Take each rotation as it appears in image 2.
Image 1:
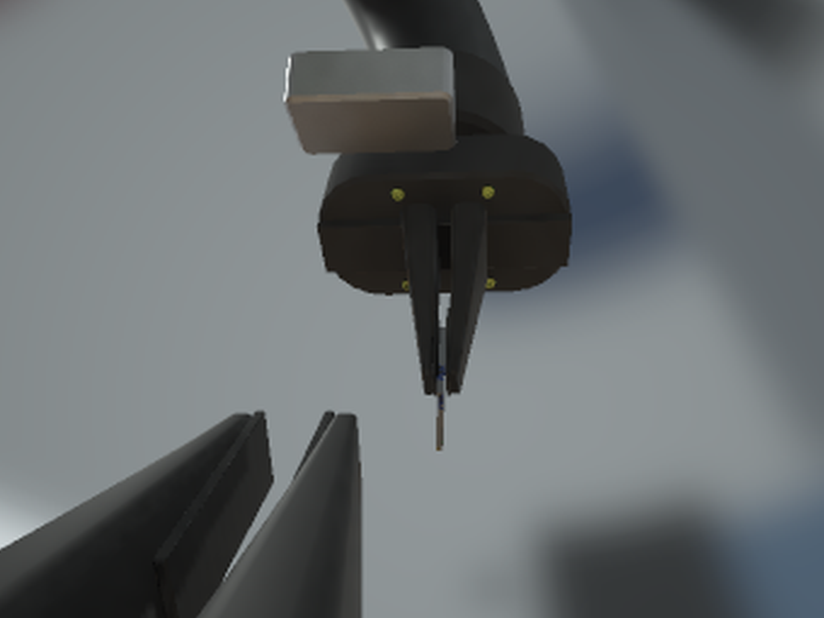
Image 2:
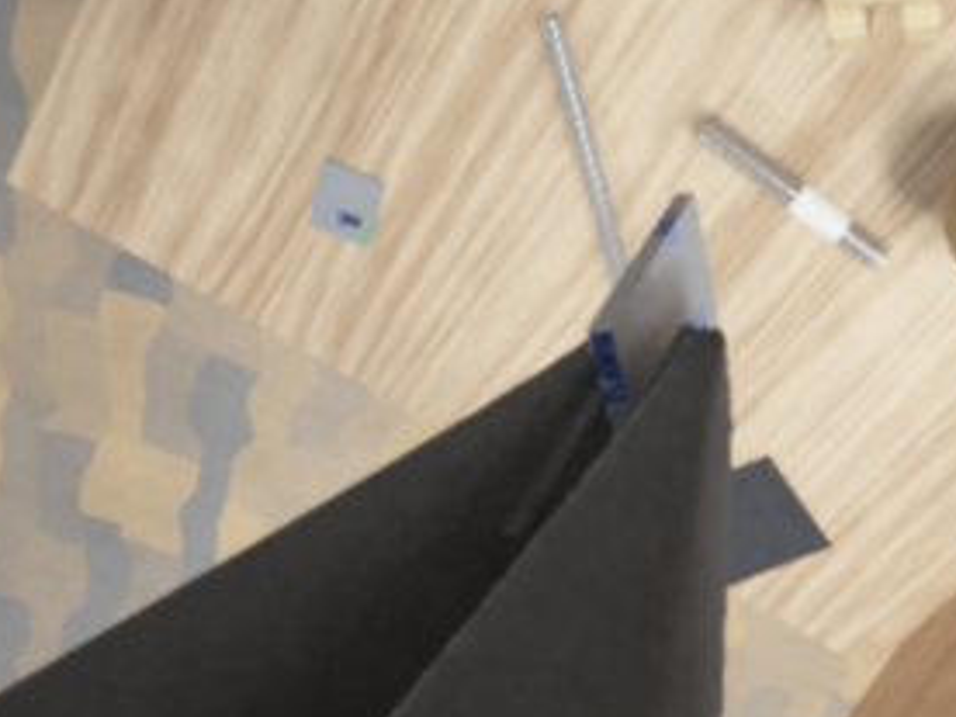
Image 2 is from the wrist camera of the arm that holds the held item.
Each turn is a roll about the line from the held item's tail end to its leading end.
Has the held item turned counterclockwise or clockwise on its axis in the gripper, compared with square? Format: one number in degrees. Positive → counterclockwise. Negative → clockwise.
5
